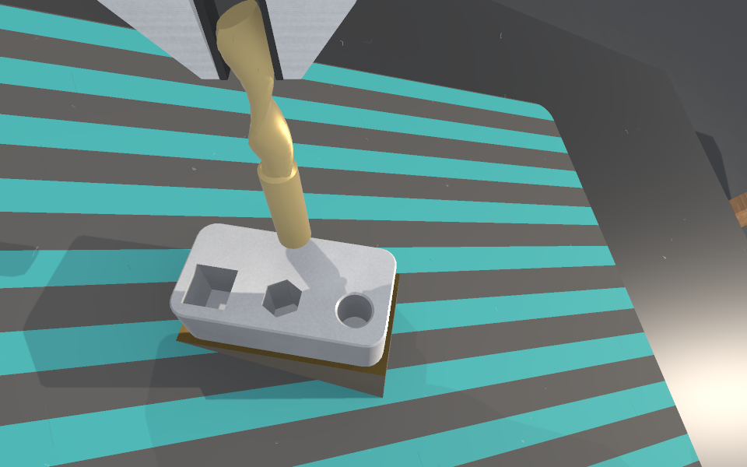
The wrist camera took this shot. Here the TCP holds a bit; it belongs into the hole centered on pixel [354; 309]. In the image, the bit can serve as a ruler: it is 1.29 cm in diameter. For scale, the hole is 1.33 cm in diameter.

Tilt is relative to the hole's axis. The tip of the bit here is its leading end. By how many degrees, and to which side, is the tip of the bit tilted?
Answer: 2° to the right

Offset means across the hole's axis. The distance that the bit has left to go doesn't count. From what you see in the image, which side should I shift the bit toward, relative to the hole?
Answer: The right

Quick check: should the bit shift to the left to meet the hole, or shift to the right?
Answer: It should shift to the right.

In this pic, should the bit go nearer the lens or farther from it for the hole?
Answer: Nearer
